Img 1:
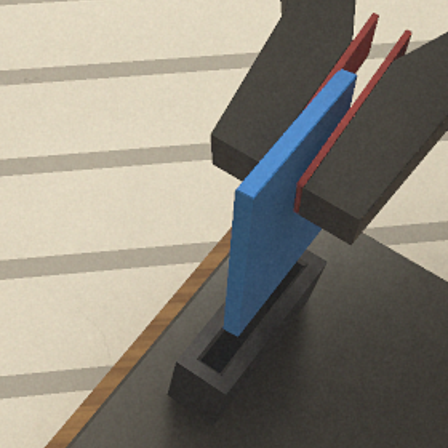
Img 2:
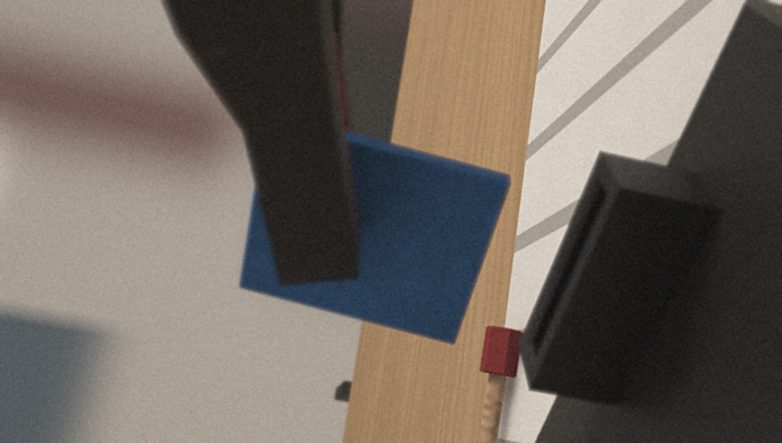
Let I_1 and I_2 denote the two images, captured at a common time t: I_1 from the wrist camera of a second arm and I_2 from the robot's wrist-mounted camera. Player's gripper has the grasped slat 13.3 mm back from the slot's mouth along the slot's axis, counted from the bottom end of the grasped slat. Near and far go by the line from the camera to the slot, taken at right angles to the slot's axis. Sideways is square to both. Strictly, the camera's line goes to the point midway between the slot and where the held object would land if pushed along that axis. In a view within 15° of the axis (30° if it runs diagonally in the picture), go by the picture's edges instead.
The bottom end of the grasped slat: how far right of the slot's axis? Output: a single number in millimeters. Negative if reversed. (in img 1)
1.2
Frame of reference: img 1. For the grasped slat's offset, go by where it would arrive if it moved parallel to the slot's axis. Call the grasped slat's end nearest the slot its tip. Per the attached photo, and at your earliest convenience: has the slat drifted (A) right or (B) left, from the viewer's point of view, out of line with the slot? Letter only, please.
A
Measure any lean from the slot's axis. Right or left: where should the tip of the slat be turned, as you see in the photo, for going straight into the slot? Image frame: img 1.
left
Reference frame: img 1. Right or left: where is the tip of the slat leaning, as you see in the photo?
right
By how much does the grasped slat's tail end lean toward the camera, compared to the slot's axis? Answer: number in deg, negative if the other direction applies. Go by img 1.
-1
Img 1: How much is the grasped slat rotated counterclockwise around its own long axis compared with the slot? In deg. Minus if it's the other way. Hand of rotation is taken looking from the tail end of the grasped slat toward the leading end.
0
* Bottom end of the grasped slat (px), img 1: (274, 277)
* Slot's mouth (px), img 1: (254, 310)
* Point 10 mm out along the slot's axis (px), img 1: (265, 282)
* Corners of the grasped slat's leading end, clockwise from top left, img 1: (308, 221), (323, 228), (237, 337), (223, 329)
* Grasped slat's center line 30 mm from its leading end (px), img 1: (294, 157)
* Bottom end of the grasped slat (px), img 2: (481, 264)
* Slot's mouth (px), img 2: (563, 275)
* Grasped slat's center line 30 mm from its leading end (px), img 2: (289, 213)
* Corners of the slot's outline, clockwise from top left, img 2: (596, 181), (604, 196), (532, 360), (527, 342)
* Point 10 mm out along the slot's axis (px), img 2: (501, 262)
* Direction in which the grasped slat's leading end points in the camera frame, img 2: [0.97, 0.26, 0.00]
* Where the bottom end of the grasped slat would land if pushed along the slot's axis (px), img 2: (564, 281)
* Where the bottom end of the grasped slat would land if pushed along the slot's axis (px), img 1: (259, 314)
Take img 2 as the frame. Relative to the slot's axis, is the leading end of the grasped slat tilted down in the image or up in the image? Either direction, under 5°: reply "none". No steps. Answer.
none
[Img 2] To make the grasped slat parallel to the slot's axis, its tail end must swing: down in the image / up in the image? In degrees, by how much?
Down, 4°
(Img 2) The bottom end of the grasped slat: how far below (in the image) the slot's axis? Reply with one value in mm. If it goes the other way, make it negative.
0.8
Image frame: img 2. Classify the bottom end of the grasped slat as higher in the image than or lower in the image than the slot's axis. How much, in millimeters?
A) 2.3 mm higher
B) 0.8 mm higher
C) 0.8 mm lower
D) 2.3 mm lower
C
